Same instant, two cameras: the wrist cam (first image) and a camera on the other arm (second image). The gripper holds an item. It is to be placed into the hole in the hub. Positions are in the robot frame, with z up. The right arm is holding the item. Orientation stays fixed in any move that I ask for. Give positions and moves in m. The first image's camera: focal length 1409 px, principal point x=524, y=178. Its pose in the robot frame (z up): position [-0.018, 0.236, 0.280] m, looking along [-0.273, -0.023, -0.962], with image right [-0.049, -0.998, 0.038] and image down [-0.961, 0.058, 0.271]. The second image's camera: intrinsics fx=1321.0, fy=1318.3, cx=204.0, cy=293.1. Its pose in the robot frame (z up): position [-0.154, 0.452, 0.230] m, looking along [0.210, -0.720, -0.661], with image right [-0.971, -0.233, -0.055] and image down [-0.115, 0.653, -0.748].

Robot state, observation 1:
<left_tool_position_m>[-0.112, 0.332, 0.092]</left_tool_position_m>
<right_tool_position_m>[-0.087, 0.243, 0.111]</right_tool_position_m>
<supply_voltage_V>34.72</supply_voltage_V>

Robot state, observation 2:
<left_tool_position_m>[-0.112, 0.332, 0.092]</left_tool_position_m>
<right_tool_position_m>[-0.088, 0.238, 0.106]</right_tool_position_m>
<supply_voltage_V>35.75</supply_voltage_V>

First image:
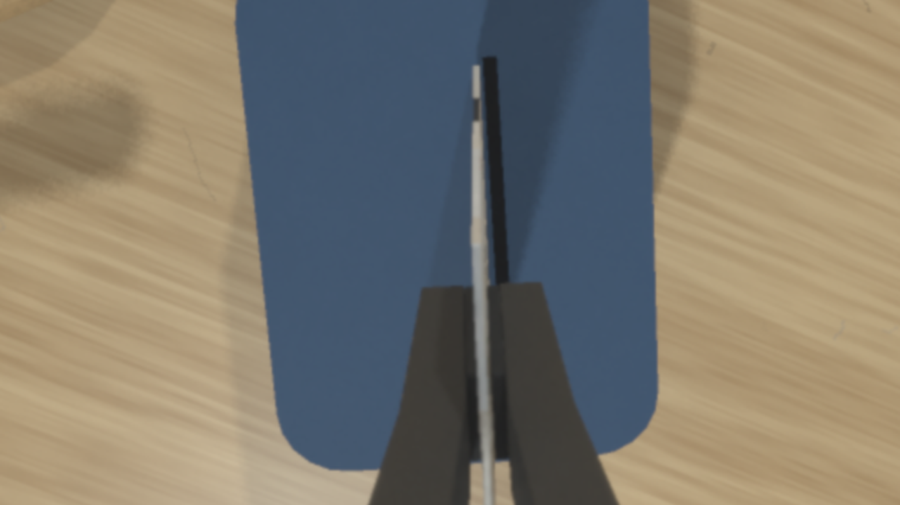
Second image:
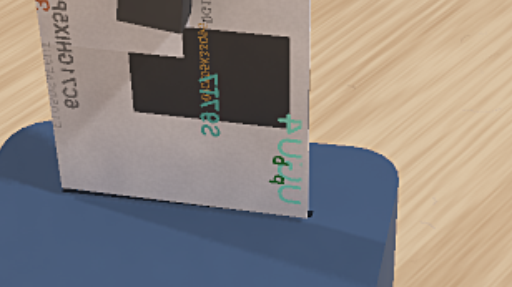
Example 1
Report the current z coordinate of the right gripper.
0.106
